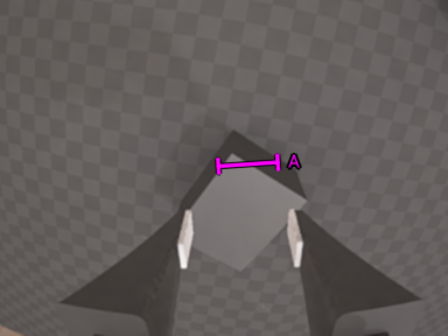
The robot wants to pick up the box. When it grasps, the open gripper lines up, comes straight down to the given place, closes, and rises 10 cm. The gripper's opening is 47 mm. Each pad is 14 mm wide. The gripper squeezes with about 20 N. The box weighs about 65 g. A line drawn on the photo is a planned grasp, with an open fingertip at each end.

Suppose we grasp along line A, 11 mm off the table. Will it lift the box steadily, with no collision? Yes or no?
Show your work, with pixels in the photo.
Open fingertips: (218, 166) and (277, 162)
Way in: a finger hits the box at (211, 182).
Answer: No
